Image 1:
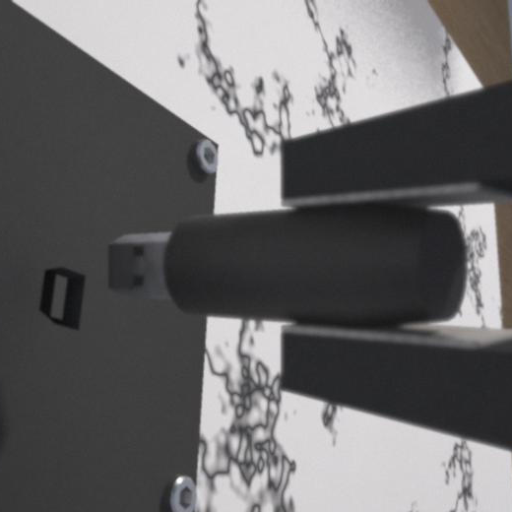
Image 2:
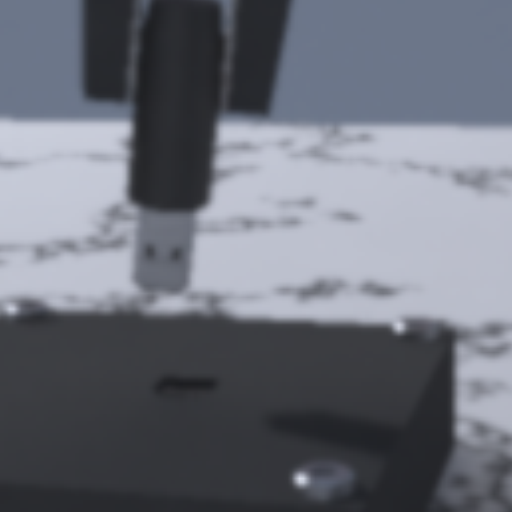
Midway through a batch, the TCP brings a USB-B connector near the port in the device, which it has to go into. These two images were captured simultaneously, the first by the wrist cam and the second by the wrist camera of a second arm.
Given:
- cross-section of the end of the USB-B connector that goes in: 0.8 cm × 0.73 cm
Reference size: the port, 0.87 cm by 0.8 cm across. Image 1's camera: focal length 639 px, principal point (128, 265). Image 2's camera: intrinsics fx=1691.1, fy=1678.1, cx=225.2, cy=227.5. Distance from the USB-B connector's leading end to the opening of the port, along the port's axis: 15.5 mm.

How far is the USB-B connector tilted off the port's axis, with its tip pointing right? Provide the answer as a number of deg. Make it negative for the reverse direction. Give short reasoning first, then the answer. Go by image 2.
Tip at (160, 284)
30 mm back along its center line: (179, 69)
If it were straight, that would be at (151, 65)
The difference has a component of 28.3 px right
At about 7.62 px/mm, that's 28.3 / 7.62 = 3.7 mm
Its back end leans asin(3.7 / 30) = 7° that way, so its tip points left
Answer: -7
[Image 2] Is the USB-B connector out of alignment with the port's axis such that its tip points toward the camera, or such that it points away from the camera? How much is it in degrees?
4° away
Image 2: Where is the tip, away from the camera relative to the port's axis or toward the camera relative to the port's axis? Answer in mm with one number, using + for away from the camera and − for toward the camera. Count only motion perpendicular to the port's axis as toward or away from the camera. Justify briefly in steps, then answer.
Image 2: tip at (160, 284), port at (184, 386)
Image 1: tip at (128, 265), port at (62, 296)
Let g be the gap along the axis, d the offset away from image 2's camera, and s the offset to the right in image 2
s ≈ -2.7 mm
In image 2 it looks 14.1 mm out along the axis: 0.95 g + 0.31 d = 14.1
In image 1 it looks 8.9 mm out along the axis: 0.66 g + 0.75 d - 0.03 s = 8.9
Solving: g = 15.4 mm, d = -1.8 mm
Answer: -1.8
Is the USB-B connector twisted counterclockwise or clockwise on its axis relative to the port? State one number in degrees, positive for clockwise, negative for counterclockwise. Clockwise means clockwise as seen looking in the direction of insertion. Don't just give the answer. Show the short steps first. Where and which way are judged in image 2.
Across its tip, its midline runs from (131, 281) to (190, 286)
Matched to the port, that would run from (132, 279) to (188, 289)
So it's rolled about 16° counterclockwise
Answer: -16
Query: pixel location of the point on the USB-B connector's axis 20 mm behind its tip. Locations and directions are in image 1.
(255, 265)
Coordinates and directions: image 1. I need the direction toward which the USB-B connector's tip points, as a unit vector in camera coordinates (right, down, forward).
[-0.69, 0.00, 0.73]
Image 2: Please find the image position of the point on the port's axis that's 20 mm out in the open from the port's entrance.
(178, 248)
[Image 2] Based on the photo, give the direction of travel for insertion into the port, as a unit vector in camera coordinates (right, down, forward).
[0.03, 0.97, 0.22]
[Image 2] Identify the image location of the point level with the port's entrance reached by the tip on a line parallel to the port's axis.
(165, 391)
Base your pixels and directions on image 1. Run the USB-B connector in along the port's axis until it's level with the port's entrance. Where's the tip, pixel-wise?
(50, 279)
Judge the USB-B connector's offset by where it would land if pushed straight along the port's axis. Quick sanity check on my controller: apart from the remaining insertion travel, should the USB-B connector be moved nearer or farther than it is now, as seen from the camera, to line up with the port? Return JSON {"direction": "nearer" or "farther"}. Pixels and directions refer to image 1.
{"direction": "farther"}
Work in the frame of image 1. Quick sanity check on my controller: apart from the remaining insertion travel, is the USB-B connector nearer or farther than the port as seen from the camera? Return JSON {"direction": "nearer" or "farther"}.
{"direction": "nearer"}
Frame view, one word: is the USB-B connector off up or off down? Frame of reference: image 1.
up
